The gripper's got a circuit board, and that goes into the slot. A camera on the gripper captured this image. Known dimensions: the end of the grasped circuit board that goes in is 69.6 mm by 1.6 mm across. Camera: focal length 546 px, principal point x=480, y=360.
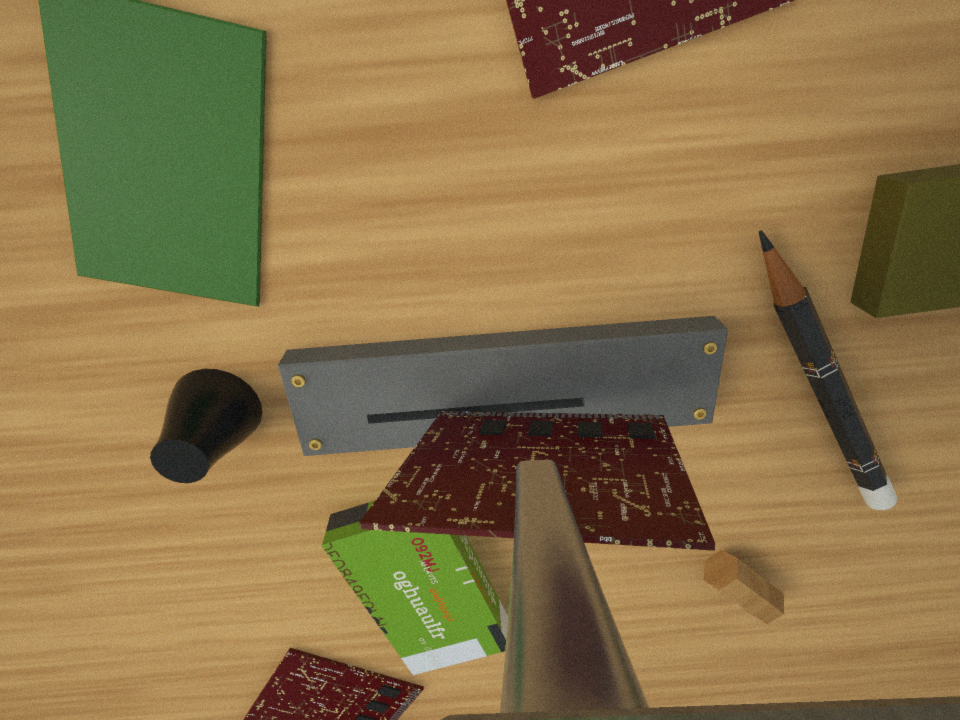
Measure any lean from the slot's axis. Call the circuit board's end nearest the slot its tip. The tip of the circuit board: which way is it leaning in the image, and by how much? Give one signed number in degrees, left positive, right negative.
-10°
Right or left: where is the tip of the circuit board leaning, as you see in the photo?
right
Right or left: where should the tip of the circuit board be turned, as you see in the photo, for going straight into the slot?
left
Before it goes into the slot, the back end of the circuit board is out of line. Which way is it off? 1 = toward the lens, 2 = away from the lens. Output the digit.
1
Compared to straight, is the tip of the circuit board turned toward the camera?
No
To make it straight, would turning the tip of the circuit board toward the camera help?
Yes
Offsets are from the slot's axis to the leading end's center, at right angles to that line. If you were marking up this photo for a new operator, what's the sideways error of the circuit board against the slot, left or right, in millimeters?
Right, 22.7 mm
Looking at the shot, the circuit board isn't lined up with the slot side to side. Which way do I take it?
Left
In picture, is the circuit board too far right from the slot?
Yes
